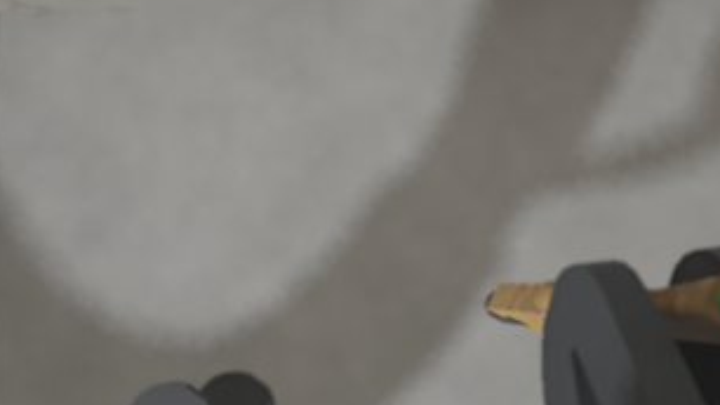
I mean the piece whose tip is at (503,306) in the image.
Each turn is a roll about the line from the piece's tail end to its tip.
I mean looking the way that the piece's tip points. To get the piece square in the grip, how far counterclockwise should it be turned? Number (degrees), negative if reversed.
+29
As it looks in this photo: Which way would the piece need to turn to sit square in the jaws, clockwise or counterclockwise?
Counterclockwise
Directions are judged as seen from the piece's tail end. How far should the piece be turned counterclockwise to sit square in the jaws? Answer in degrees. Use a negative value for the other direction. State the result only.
+29
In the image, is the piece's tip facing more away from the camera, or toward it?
Away
